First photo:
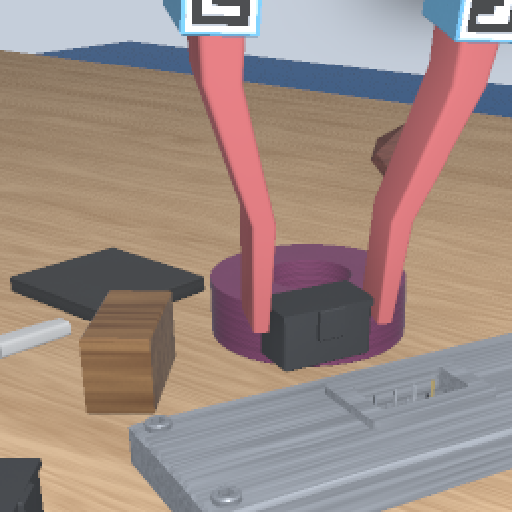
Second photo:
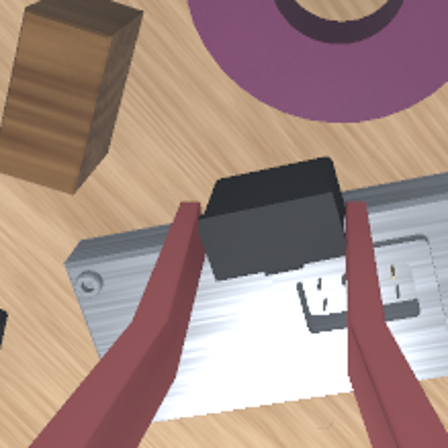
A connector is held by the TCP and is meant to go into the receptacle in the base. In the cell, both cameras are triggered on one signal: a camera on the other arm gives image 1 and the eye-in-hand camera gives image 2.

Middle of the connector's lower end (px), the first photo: [315, 352]
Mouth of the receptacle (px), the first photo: [411, 386]
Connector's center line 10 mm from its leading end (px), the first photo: [316, 319]
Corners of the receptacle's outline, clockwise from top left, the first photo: [351, 387], [437, 365], [470, 386], [382, 409]
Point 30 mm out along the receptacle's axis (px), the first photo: [415, 276]
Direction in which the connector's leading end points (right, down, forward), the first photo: [-0.05, 0.90, 0.44]
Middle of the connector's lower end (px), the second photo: [280, 195]
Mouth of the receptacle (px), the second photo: [358, 299]
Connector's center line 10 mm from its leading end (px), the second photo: [275, 220]
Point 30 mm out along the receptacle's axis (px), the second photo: [357, 399]
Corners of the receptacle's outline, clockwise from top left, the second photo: [294, 282], [409, 262], [421, 316], [309, 334]
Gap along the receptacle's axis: 0.1 cm
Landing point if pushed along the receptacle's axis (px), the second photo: [280, 193]
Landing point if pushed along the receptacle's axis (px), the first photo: [315, 354]

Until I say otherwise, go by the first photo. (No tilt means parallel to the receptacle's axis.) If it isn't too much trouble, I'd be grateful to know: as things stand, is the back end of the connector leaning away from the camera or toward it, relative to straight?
Toward

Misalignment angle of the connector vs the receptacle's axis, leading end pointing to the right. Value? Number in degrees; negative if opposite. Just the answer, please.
-2

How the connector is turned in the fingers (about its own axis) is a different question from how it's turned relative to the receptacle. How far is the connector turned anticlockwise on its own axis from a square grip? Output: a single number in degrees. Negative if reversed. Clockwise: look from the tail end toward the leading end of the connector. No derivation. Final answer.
14

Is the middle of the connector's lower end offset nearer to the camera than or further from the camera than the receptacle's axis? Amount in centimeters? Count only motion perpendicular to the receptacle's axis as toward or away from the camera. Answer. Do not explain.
2.0 cm further

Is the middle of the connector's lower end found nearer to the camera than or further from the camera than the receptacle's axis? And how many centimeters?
2.0 cm further

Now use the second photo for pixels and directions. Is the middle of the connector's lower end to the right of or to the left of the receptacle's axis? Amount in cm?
2.0 cm left

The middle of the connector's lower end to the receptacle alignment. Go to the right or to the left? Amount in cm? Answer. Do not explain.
2.0 cm right
